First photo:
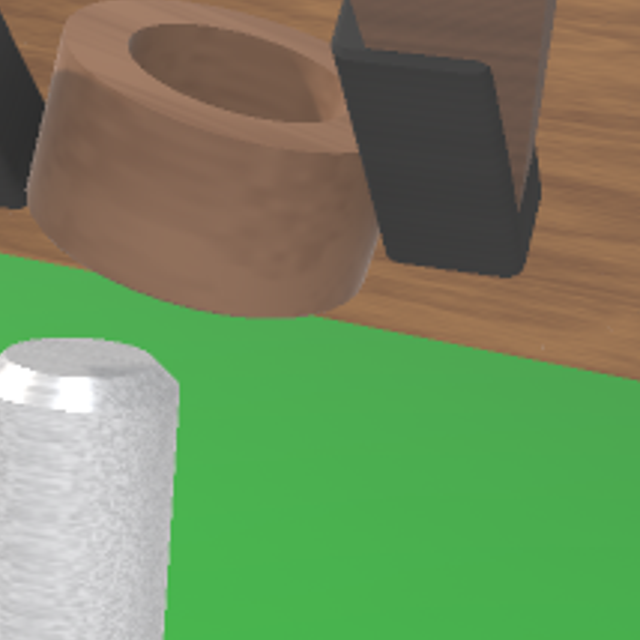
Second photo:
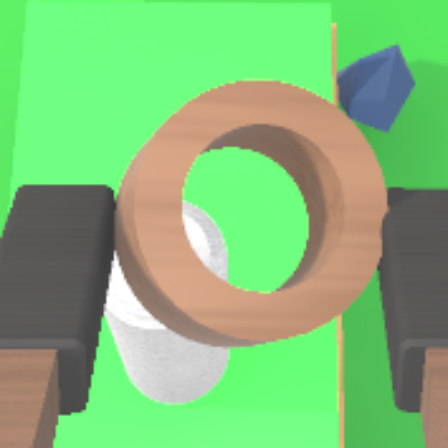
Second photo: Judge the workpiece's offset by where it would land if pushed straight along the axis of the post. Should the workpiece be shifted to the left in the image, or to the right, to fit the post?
It should be shifted to the left.
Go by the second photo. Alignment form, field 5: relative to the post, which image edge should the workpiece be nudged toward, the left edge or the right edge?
Left edge
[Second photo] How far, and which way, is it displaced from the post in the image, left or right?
8.6 mm right
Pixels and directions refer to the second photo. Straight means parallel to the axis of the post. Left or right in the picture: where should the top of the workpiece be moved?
Left
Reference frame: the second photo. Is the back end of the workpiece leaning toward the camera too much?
Yes
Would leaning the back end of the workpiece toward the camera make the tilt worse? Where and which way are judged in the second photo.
Yes
